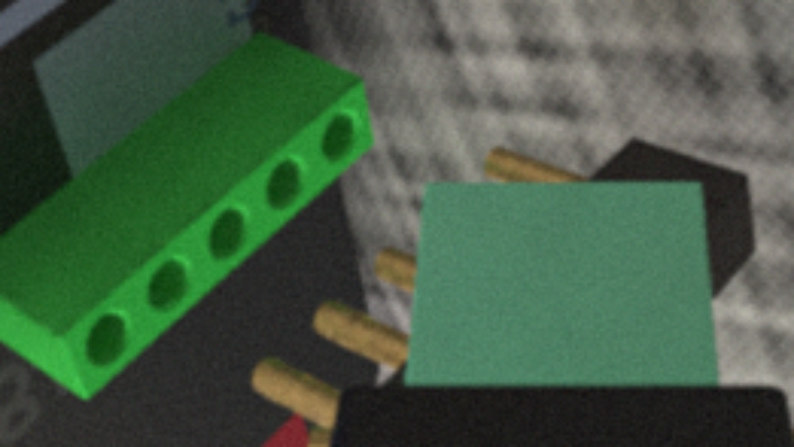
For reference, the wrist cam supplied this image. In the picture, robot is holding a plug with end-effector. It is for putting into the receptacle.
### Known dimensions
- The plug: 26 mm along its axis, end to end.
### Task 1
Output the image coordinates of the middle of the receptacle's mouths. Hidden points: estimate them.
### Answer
(229, 232)
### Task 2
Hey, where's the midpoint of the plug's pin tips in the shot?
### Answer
(386, 262)
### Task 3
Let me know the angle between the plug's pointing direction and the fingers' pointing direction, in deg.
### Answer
54.5
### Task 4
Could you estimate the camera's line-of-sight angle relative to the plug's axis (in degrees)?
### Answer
51.9
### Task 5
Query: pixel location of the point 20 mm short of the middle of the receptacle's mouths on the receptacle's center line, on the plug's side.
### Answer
(389, 319)
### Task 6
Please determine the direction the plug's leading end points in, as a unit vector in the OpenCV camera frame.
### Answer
[-0.79, -0.29, 0.54]
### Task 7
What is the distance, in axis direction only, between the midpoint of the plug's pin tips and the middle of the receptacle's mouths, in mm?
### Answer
15
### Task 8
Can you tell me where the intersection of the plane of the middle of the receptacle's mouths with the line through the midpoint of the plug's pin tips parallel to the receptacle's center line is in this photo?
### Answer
(268, 200)
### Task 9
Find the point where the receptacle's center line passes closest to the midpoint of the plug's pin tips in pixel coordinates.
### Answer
(347, 297)
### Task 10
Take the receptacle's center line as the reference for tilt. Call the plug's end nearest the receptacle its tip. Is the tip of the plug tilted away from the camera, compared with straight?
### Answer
Yes
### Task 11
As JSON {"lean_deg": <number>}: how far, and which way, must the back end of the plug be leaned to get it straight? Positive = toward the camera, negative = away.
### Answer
{"lean_deg": -6.1}
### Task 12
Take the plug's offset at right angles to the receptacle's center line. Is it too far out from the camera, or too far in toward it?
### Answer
Too far out from the camera, 3 mm.
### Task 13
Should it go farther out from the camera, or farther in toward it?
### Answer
Farther in toward the camera, 3 mm.
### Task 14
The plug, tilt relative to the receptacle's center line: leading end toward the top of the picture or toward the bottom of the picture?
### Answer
down
